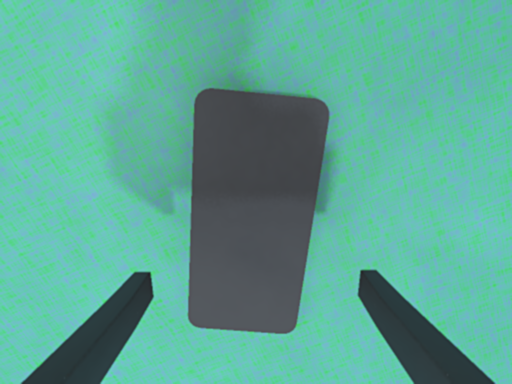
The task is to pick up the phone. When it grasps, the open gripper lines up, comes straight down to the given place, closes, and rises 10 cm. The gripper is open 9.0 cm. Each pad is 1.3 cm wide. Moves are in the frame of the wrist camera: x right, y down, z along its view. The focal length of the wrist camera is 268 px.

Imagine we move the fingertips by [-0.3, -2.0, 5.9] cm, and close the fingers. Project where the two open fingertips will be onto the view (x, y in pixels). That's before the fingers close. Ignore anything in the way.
[182, 223] and [319, 222]

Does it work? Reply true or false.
true

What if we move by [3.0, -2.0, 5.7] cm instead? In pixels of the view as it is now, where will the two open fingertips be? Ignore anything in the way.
[232, 224] and [371, 222]

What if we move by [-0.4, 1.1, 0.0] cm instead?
[143, 310] and [349, 309]

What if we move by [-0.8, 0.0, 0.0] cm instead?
[134, 284] and [341, 283]

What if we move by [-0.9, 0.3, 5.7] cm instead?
[172, 259] and [311, 258]

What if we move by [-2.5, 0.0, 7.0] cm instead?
[155, 250] and [284, 249]

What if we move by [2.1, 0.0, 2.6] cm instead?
[211, 267] and [379, 266]

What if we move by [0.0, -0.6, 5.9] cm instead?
[187, 245] and [324, 244]

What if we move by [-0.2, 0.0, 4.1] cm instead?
[175, 260] and [327, 259]
